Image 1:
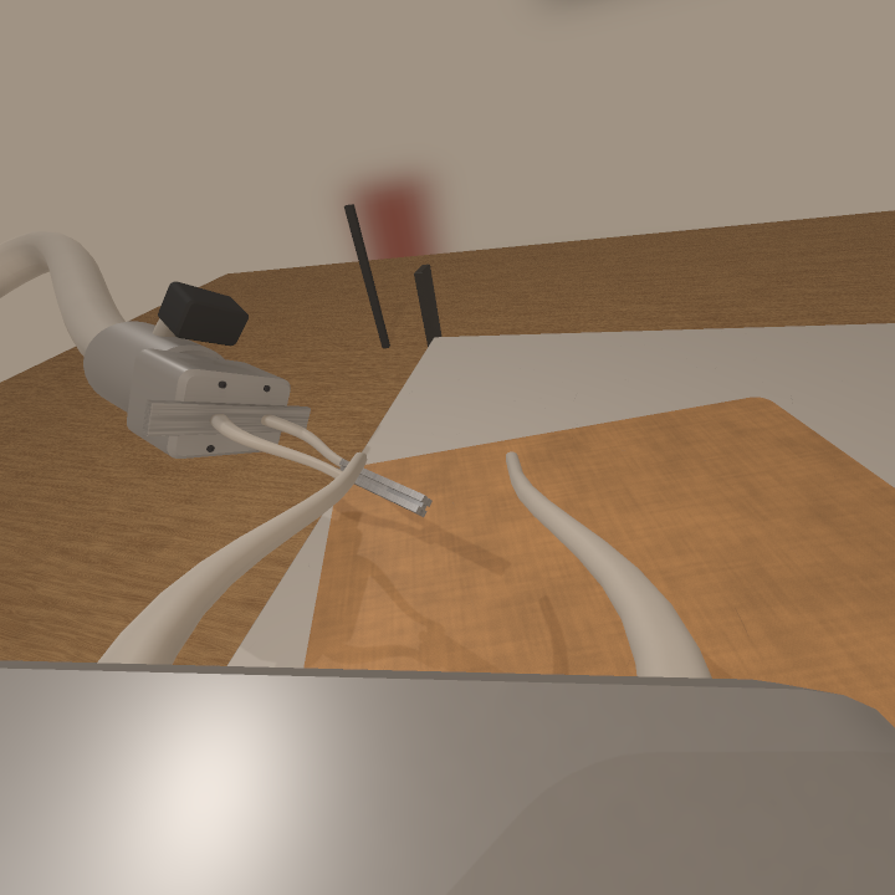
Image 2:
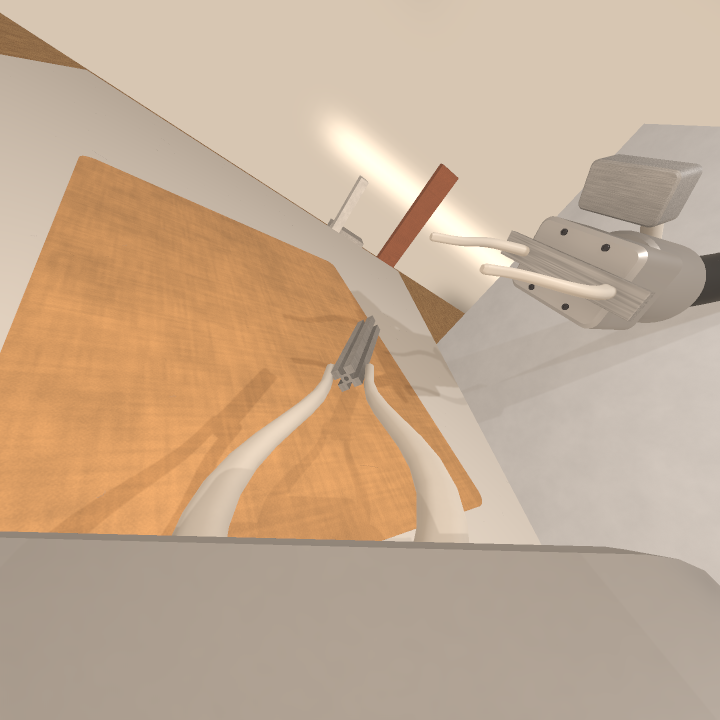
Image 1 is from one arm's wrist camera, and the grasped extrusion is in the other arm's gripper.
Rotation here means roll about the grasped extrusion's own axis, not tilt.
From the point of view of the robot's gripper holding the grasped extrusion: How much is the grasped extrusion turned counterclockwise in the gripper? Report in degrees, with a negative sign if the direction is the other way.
27
